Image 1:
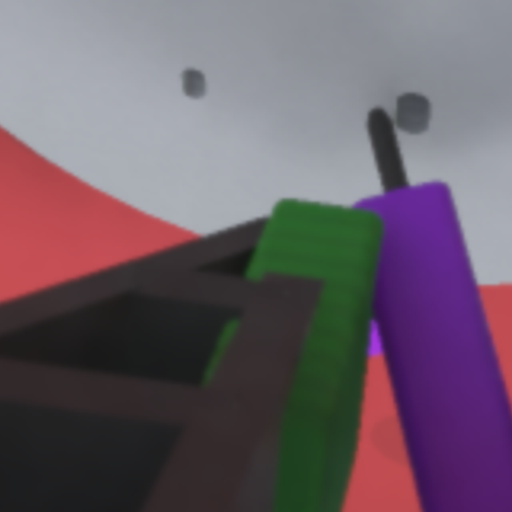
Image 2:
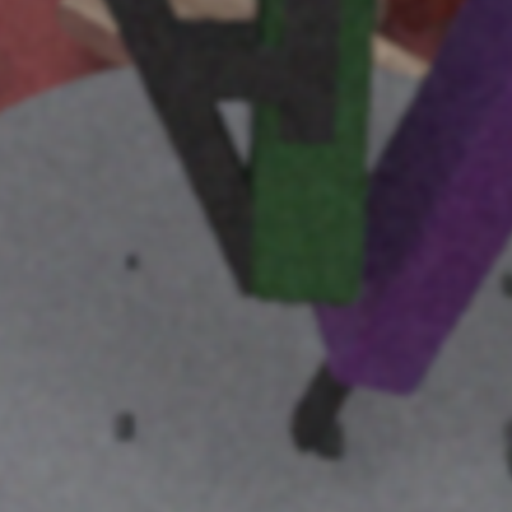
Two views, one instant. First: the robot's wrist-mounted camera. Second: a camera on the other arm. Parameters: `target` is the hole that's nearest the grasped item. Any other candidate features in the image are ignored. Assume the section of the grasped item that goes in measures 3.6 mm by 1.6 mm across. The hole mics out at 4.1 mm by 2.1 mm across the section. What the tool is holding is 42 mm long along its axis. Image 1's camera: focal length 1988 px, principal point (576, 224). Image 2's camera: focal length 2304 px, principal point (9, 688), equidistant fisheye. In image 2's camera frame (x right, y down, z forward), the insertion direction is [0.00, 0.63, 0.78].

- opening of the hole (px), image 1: (412, 113)
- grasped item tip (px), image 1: (378, 119)
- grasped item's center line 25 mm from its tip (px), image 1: (466, 457)
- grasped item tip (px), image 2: (298, 440)
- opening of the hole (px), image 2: (329, 438)
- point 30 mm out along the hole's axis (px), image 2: (379, 72)
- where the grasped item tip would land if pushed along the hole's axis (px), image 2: (298, 443)
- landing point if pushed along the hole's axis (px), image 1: (378, 115)

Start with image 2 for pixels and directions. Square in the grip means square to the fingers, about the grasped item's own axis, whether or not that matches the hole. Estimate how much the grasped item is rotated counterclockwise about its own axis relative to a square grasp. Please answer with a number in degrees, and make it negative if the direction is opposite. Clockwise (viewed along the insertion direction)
11

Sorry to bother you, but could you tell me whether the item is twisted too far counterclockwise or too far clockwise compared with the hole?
Counterclockwise

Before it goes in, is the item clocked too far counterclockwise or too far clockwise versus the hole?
counterclockwise

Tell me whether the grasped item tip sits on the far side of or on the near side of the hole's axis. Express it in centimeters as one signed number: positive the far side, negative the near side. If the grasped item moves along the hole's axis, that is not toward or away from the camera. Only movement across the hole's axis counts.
-0.1

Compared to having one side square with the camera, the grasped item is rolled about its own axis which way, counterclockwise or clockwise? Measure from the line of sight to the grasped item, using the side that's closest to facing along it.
counterclockwise

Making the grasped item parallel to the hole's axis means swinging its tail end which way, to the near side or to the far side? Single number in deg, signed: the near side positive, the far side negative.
5

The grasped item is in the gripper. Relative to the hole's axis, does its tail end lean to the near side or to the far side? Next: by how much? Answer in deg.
far side, 5 degrees

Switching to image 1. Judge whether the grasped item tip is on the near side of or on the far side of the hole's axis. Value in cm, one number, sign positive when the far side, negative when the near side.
0.1

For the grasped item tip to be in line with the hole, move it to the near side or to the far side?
near side
